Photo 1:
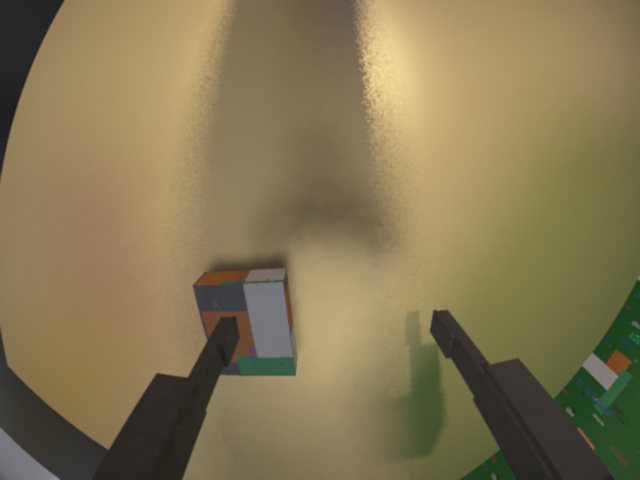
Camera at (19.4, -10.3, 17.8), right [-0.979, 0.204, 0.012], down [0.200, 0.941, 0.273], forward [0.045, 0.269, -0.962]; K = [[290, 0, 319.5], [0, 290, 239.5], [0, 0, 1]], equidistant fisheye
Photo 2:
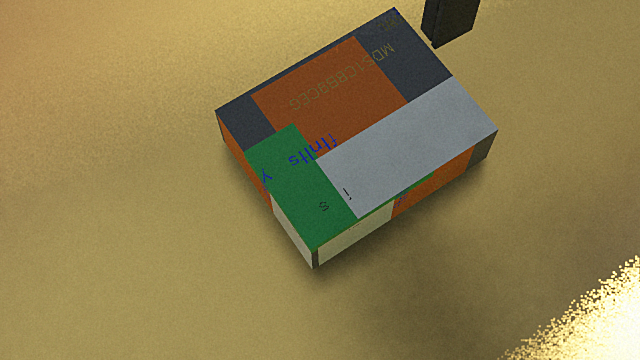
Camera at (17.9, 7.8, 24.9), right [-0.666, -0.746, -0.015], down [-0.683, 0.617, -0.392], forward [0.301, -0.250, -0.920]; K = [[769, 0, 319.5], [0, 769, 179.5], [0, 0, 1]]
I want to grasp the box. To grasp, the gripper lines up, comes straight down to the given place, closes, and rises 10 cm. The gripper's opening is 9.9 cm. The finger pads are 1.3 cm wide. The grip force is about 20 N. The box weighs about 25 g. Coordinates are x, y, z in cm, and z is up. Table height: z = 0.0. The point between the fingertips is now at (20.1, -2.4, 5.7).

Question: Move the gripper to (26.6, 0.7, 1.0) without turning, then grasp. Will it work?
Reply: Yes.

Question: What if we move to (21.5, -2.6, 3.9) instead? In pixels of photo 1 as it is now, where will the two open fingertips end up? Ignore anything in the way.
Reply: (222, 310) and (397, 308)

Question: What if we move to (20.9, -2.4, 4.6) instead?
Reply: (228, 318) and (409, 314)
